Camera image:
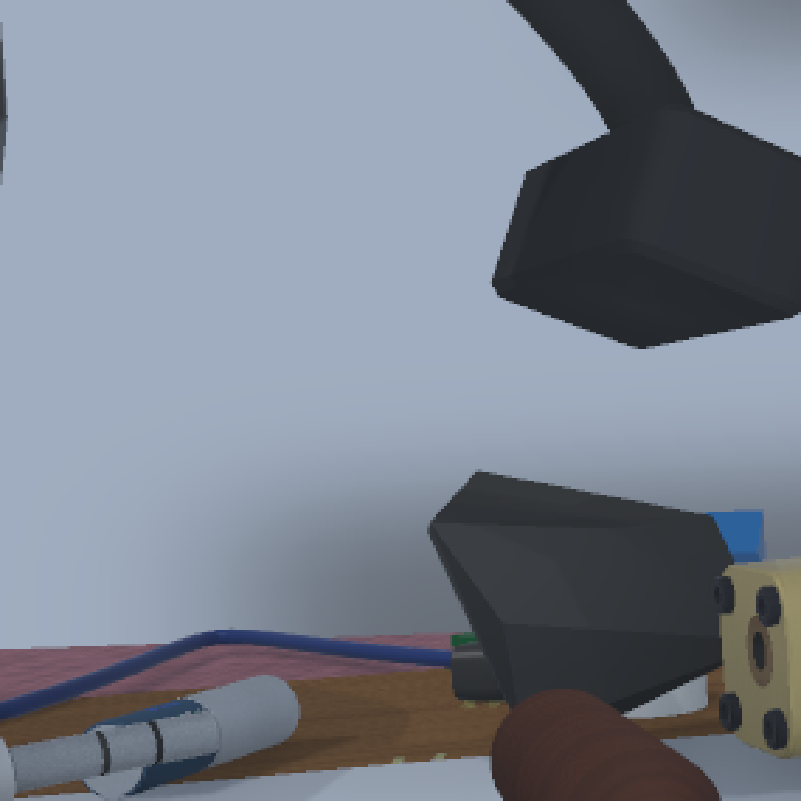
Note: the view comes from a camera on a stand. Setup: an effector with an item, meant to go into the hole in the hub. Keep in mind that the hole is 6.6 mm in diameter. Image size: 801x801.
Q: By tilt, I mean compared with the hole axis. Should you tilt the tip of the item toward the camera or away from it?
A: toward

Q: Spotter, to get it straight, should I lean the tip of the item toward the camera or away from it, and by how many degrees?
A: Toward the camera, 16.2°

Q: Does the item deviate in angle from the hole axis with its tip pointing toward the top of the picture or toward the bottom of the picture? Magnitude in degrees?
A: up, 3.9 degrees

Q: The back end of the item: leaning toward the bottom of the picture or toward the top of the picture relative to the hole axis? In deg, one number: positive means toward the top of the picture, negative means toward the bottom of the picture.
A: -3.9

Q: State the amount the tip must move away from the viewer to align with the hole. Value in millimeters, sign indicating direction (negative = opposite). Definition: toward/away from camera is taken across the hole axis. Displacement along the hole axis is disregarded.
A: -2.3

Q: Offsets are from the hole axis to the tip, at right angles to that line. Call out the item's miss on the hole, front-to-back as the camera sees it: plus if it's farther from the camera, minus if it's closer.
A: +2.3 mm

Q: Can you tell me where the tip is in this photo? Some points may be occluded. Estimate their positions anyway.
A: (215,730)

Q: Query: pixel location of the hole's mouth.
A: (759,651)

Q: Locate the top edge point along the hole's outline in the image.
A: (757,632)

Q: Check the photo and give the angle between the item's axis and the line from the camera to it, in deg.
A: 68.8 degrees

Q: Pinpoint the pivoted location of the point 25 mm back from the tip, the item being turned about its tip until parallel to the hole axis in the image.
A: (29,753)

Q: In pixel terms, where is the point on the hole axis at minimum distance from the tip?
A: (216,716)

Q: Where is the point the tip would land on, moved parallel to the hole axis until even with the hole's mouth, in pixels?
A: (756,664)

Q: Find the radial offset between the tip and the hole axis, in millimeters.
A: 3.1 mm
